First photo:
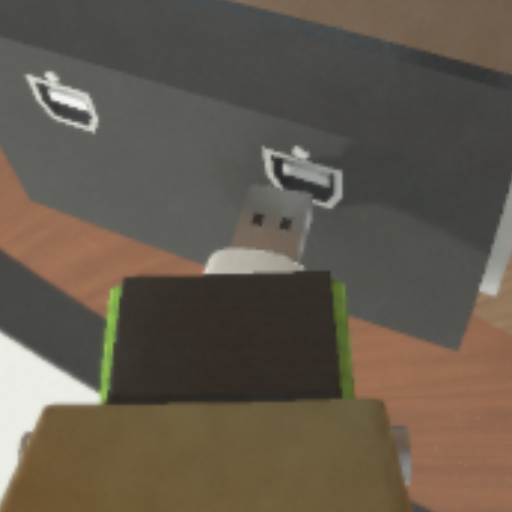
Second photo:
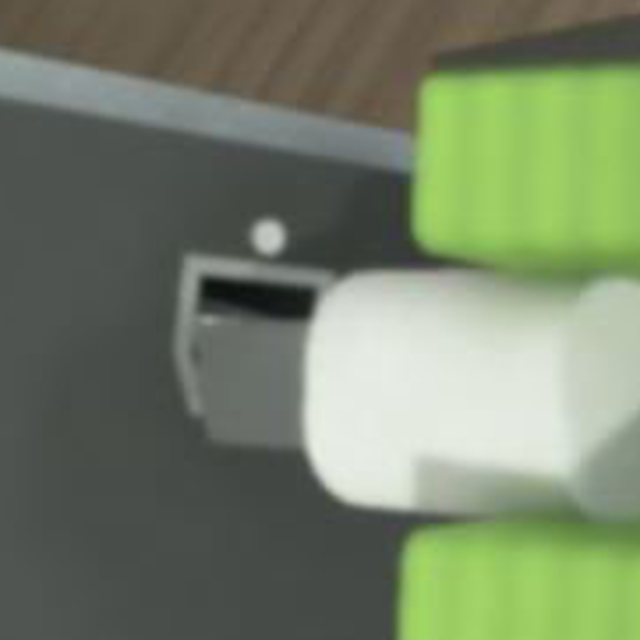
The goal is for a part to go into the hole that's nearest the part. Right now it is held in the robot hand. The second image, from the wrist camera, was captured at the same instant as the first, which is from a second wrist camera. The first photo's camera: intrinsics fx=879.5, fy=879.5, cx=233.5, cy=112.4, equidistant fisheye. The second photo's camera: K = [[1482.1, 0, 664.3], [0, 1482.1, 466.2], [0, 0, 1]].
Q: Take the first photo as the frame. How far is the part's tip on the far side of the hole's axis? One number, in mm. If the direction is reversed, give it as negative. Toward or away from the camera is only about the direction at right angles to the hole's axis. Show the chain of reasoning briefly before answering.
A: The first photo: leading end at (282, 205), hole at (303, 180)
The second photo: leading end at (246, 383), hole at (253, 340)
Let g be the gap along the axis, d the offset away from the first photo's camera, and s the offset to the right in the first photo
s ≈ -1.2 mm
In the first photo it looks 4.2 mm out along the axis: 0.88 g + 0.48 d = 4.2
In the second photo it looks 2.7 mm across the axis (down is positive): 1.0 d + 0.05 s = 2.7
Solving: g = 3.3 mm, d = 2.8 mm
=> 2.8
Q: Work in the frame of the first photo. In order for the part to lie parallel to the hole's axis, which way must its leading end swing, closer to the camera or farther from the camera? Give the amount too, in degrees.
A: closer, 12 degrees
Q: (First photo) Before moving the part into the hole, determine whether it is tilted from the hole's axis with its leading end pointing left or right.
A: left
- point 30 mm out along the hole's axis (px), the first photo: (205, 387)
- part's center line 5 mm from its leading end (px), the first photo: (273, 235)
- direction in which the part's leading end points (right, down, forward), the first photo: [0.25, -0.68, 0.69]
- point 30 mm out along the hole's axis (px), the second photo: (544, 440)
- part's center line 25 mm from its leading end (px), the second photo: (558, 396)
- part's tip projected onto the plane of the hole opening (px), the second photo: (222, 374)
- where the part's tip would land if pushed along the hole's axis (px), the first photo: (291, 185)
